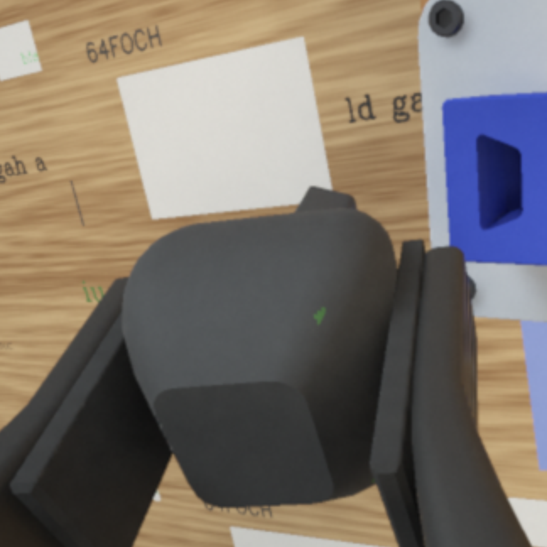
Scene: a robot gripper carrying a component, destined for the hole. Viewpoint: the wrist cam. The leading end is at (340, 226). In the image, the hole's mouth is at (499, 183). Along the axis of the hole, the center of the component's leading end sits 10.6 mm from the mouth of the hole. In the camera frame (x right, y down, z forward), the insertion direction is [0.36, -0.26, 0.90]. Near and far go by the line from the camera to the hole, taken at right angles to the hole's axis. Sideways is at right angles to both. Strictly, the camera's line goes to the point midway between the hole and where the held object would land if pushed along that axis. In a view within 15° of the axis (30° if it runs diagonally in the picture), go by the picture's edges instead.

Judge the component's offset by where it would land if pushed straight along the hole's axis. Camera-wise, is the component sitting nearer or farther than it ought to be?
farther
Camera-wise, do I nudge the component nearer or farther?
nearer
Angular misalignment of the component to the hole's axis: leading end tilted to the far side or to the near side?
far side
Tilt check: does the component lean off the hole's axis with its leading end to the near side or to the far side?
far side
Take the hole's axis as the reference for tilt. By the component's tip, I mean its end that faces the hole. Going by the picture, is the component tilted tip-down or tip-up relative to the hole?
tip-up
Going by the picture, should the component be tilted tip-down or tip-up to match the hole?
tip-down
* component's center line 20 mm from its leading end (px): (305, 310)
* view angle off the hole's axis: 18.0°
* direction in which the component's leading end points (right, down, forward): [0.06, -0.50, 0.86]
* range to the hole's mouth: 8.8 cm
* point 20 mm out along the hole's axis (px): (449, 211)
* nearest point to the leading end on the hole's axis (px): (475, 196)
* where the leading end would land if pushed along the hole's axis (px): (376, 211)
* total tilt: 22.3°
